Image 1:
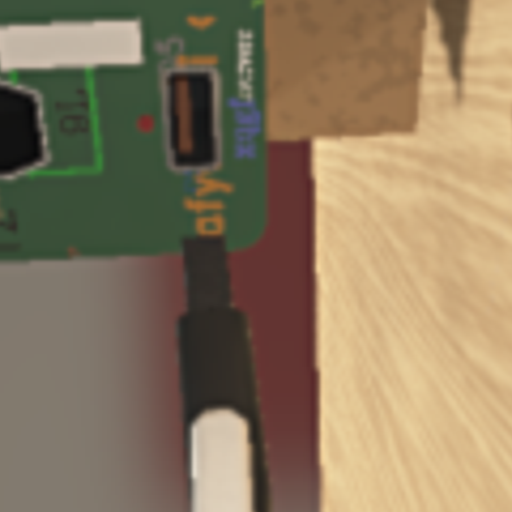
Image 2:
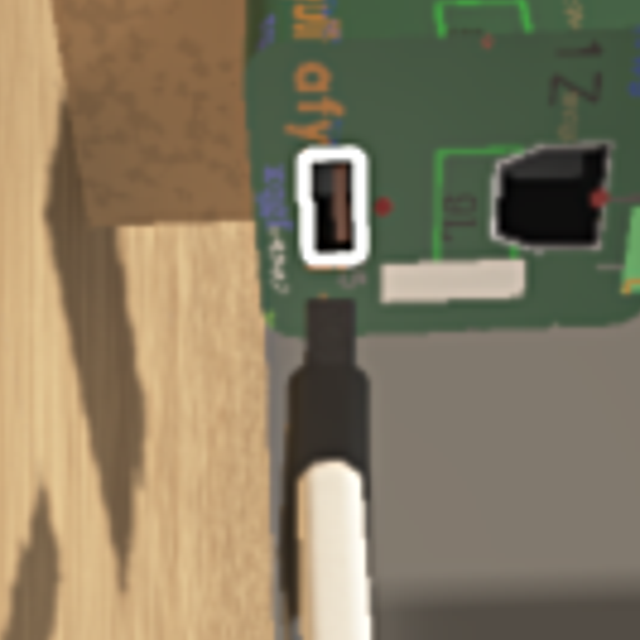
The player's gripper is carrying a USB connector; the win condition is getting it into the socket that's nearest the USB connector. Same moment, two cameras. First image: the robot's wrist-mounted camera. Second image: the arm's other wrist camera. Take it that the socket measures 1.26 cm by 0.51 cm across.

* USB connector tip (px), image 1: [205, 276]
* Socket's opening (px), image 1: [191, 120]
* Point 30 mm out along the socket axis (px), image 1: [199, 288]
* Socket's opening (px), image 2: [333, 207]
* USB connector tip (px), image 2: [332, 349]
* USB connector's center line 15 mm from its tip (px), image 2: [330, 450]
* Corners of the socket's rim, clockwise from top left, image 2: [307, 158], [355, 156], [358, 255], [311, 256]
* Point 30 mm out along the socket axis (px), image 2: [340, 392]
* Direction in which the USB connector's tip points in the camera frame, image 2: [0.02, -0.70, 0.71]
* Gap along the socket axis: 26.0 mm
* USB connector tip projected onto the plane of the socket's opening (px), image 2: [326, 193]
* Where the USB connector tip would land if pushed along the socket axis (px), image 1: [197, 133]

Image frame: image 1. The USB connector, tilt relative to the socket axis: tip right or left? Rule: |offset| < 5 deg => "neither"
neither

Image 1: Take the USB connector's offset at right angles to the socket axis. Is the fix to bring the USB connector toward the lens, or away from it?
Toward the lens, 1.9 mm.

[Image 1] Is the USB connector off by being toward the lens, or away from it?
Away from the lens, 1.9 mm.
